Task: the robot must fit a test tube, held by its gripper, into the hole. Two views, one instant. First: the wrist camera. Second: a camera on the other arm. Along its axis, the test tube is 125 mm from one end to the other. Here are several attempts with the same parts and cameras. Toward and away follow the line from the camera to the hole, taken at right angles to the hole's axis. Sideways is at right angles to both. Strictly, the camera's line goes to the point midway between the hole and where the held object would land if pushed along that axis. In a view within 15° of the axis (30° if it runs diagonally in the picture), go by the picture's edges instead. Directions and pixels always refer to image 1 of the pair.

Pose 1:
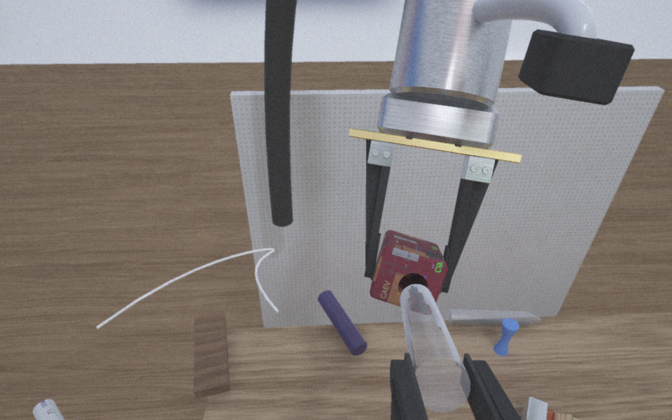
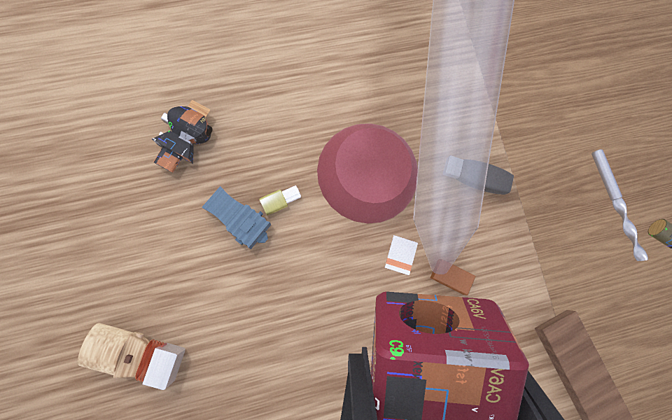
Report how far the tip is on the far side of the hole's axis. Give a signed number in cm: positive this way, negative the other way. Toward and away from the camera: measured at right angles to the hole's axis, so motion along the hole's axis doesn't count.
-0.32
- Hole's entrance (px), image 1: (413, 287)
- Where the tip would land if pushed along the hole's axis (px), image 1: (413, 283)
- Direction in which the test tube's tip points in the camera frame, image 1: [0.11, -0.06, 0.99]
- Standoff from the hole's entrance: 1.95 cm

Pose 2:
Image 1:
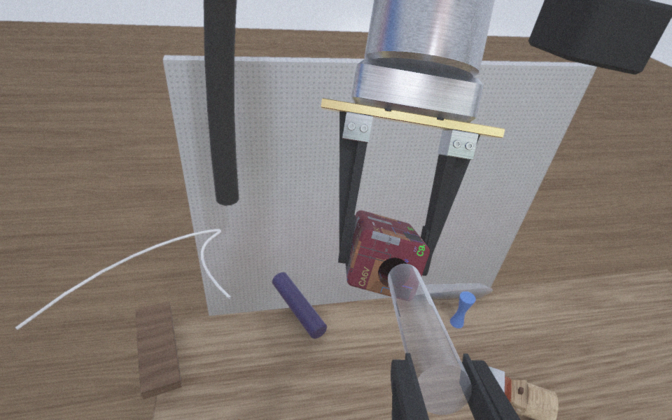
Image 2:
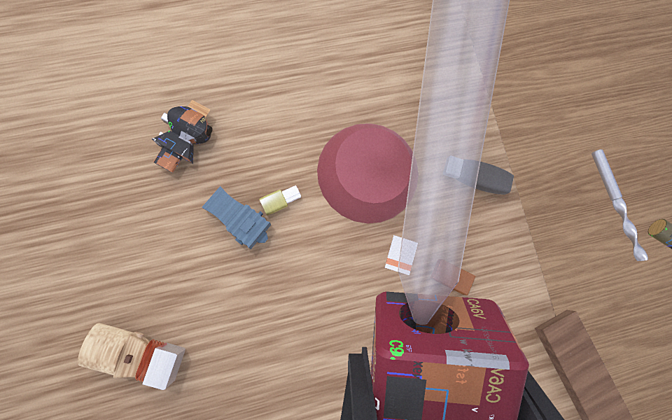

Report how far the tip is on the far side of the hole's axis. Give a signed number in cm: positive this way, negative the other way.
-0.07
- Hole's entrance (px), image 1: (394, 273)
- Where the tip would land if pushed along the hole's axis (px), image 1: (400, 269)
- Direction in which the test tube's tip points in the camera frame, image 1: [0.03, -0.20, 0.98]
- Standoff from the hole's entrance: 0.03 cm
